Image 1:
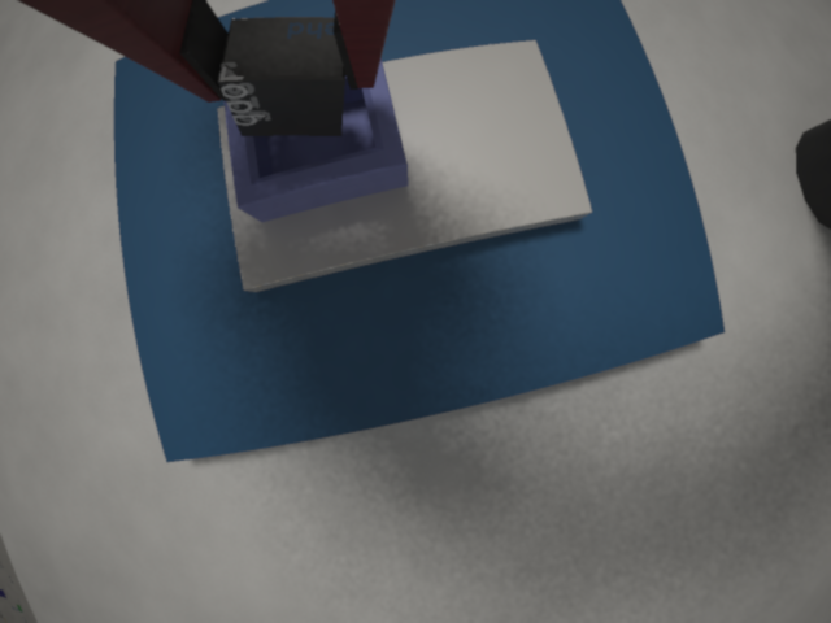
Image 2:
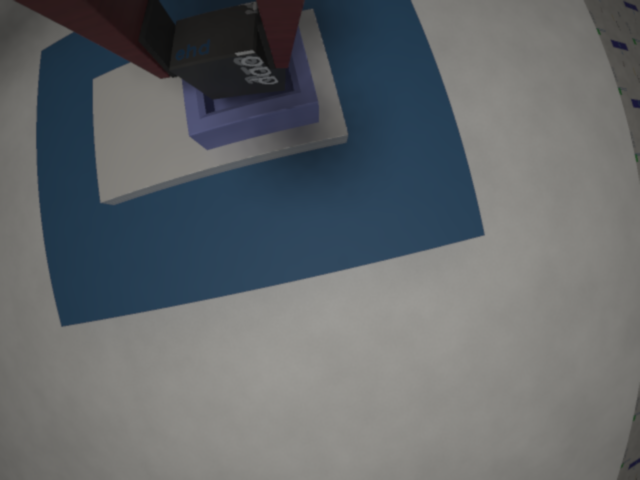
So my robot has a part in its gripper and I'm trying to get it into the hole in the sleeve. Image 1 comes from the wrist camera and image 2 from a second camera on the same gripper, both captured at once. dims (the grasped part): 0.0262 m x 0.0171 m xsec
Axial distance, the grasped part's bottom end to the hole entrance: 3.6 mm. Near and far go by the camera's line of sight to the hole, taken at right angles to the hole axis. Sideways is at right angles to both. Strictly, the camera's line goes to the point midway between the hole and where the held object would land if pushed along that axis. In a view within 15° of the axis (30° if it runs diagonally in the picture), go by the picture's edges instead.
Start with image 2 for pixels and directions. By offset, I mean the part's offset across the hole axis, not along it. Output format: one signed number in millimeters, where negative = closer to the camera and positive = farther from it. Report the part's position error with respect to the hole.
-4
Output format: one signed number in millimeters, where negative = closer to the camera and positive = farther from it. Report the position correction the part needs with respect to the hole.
4
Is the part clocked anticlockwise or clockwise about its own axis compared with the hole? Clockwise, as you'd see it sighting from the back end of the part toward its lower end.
clockwise
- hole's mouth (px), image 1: (307, 121)
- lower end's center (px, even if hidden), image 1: (293, 108)
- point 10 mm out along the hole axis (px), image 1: (298, 105)
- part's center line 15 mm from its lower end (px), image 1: (289, 79)
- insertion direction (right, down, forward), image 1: [0.00, 0.00, 1.00]
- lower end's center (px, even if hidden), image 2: (249, 72)
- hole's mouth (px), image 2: (243, 71)
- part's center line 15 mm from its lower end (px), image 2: (231, 54)
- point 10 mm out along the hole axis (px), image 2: (236, 58)
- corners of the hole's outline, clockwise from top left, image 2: (196, 58), (281, 35), (294, 88), (204, 112)
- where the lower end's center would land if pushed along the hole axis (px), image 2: (251, 77)
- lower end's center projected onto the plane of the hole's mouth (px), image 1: (297, 113)
